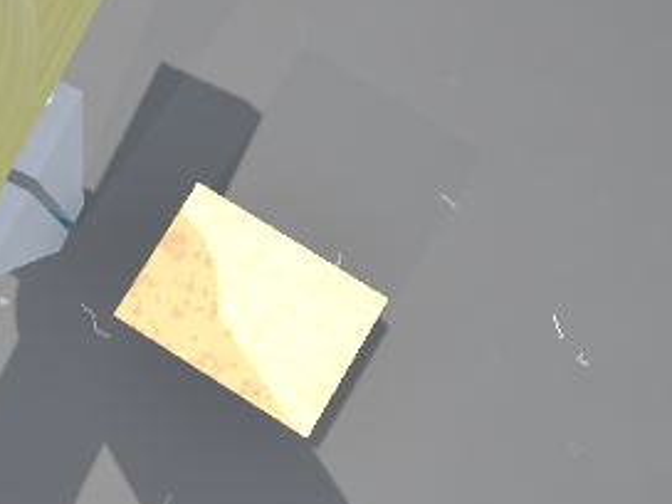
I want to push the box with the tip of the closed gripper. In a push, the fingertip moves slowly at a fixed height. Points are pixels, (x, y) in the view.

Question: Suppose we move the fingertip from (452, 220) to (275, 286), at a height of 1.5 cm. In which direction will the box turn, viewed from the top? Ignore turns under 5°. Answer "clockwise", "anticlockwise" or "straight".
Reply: straight
